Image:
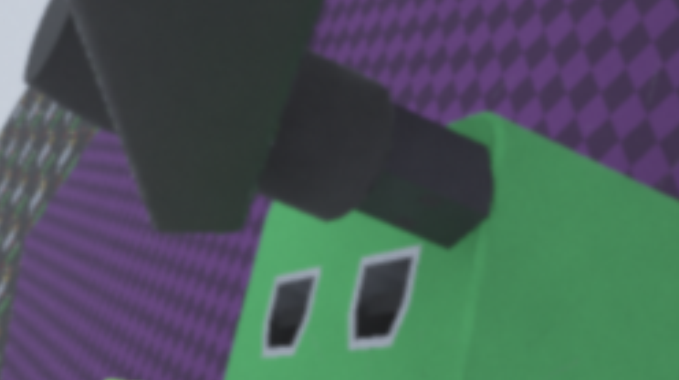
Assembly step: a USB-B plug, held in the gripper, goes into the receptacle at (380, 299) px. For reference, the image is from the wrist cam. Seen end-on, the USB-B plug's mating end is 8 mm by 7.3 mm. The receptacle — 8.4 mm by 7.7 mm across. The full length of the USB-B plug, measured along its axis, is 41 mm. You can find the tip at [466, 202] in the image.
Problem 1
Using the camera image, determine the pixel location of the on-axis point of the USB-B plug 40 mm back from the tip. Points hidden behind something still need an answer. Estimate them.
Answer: [59, 23]
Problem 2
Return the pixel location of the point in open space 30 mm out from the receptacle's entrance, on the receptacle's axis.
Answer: [97, 186]
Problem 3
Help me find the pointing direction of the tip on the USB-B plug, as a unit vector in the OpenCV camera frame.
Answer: [0.87, 0.38, 0.31]
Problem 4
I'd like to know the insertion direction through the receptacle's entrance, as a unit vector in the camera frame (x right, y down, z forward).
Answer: [0.87, 0.38, 0.31]
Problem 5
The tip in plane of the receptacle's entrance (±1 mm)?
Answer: yes
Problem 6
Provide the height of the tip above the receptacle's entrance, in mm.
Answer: 0.1 mm
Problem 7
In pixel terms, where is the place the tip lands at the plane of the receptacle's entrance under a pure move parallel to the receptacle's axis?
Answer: [467, 203]
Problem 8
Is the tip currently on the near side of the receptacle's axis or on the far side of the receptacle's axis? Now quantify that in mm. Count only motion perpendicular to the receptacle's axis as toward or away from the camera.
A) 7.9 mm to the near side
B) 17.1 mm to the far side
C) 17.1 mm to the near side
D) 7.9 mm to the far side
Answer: A
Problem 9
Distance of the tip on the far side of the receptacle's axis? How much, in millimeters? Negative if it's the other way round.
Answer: -7.9
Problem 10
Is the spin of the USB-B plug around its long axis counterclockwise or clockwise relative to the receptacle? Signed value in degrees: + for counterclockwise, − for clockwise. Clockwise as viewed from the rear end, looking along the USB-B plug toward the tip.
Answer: 26
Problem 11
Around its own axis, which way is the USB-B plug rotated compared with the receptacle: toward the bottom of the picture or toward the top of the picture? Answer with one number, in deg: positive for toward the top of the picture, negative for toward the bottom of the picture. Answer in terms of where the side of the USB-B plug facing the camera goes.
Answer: 26
